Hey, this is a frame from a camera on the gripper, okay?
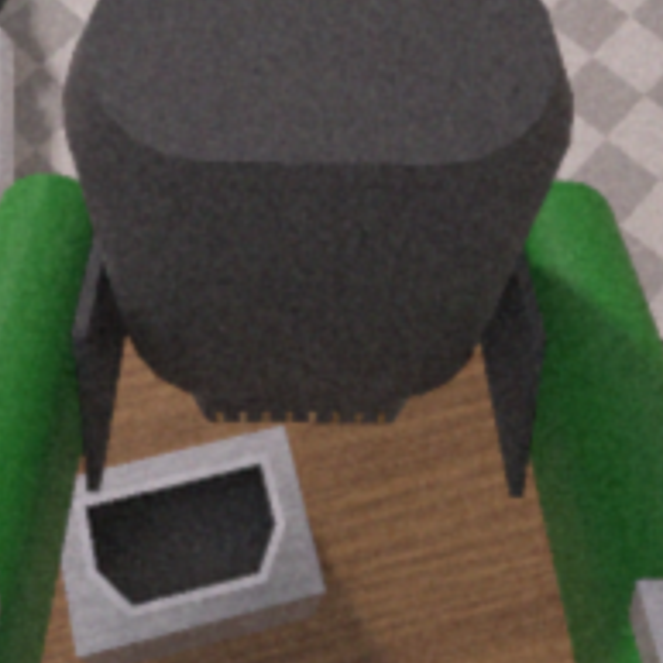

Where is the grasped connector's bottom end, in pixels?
x=300, y=351
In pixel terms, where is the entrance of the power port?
x=184, y=536
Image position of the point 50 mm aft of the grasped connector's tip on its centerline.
x=318, y=91
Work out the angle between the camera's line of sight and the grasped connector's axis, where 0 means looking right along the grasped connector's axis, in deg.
17°
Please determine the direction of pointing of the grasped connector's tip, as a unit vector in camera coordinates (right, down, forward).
[-0.01, 0.47, 0.88]
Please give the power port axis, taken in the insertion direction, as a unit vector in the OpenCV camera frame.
[-0.03, 0.46, 0.89]
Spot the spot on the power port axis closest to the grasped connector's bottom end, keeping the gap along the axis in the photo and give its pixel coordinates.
x=161, y=424
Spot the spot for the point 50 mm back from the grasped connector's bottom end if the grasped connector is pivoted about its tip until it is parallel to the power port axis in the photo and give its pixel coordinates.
x=340, y=102
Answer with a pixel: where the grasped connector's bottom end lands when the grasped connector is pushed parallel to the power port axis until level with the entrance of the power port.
x=279, y=484
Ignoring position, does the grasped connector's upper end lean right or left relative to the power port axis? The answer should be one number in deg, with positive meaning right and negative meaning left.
-1
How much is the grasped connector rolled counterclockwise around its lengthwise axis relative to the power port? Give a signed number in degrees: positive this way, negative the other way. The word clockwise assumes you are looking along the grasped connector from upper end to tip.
-15
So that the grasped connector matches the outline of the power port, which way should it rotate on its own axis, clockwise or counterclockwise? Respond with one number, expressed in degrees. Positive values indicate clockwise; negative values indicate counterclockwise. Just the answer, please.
-15
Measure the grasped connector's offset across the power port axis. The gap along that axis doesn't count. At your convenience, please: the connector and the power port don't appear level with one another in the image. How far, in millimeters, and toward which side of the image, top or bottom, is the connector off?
Toward the top, 6.9 mm
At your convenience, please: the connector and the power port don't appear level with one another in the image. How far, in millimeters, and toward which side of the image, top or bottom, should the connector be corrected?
Toward the bottom, 6.9 mm
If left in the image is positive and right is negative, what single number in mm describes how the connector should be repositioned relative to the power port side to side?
+12.5 mm
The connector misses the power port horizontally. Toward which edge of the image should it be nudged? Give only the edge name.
left
